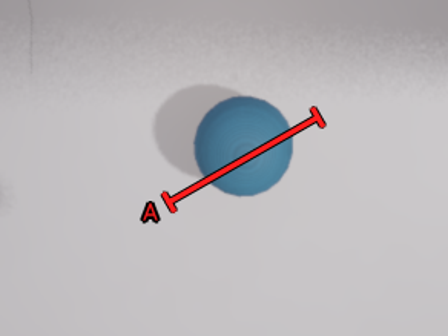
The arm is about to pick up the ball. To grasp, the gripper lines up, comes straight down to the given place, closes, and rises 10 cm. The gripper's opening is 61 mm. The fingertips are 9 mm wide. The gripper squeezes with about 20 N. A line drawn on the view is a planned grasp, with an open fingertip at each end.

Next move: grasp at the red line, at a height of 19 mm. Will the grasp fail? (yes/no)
no
